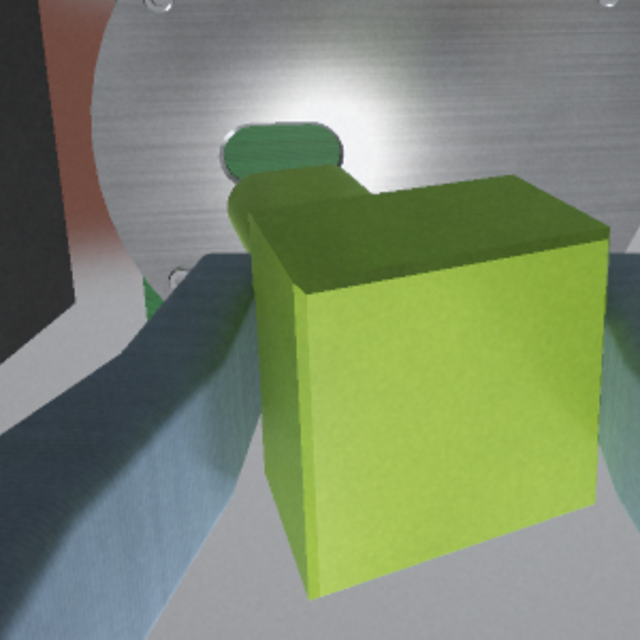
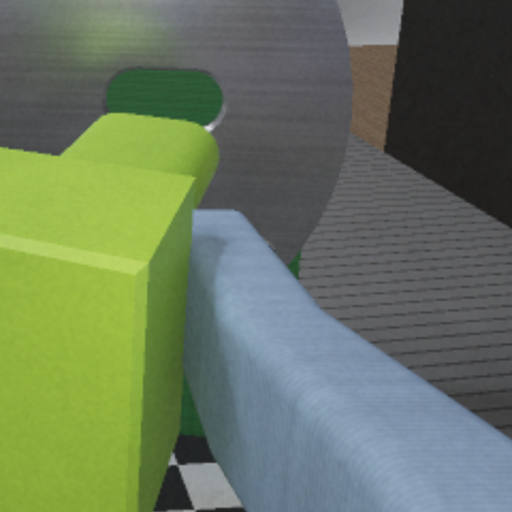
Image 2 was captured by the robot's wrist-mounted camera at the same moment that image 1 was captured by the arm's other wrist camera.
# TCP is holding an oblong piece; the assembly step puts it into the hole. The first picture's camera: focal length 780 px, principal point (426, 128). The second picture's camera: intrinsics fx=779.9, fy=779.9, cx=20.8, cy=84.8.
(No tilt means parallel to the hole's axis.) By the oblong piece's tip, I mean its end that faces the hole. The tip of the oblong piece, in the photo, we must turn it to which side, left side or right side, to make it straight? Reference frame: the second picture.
left
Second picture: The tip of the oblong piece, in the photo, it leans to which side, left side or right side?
right
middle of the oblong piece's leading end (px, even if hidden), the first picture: (292, 198)
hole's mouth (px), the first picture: (282, 155)
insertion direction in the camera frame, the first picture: [-0.13, -0.25, 0.96]
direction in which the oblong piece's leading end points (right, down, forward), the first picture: [-0.40, -0.21, 0.89]
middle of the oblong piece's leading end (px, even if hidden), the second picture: (153, 146)
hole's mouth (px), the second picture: (164, 101)
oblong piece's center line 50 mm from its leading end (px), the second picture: (68, 260)
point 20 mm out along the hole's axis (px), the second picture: (168, 127)
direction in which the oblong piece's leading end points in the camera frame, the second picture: [0.40, -0.26, 0.88]
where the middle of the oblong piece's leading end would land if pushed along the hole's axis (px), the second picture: (149, 101)
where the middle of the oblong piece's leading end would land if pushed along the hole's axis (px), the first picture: (297, 154)
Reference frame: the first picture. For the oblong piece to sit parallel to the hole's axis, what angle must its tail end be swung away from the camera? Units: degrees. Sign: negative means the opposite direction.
+4
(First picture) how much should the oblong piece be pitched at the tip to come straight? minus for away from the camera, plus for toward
+4°
